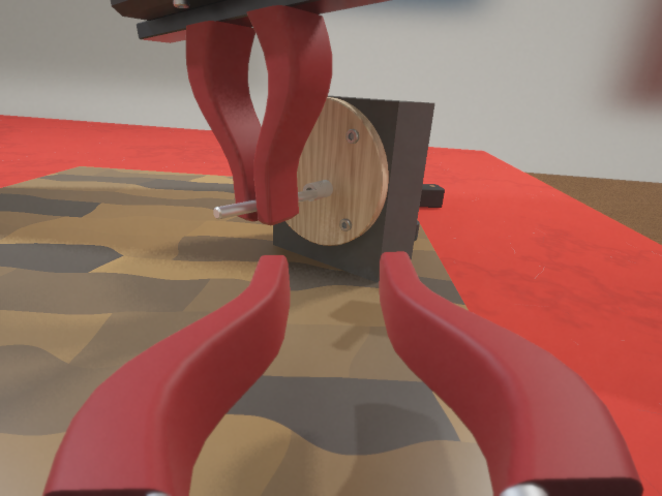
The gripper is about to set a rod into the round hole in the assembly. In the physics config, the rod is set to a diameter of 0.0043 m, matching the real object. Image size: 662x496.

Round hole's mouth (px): (309, 192)
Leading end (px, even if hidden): (314, 194)
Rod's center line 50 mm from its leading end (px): (226, 211)
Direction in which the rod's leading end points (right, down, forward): [0.59, -0.23, 0.77]

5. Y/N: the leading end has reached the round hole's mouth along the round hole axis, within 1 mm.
Yes
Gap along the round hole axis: 0 mm
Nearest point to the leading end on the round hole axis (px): (309, 192)
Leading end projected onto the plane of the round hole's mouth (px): (315, 193)
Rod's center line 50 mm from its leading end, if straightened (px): (227, 217)

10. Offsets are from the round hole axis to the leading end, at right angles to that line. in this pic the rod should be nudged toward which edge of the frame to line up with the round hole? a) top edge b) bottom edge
a

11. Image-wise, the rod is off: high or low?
Low

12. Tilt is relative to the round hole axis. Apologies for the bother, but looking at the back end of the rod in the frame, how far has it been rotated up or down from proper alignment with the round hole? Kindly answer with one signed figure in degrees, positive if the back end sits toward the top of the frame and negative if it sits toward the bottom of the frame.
+2°

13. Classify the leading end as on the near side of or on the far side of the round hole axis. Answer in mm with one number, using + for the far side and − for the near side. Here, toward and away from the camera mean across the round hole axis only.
-3
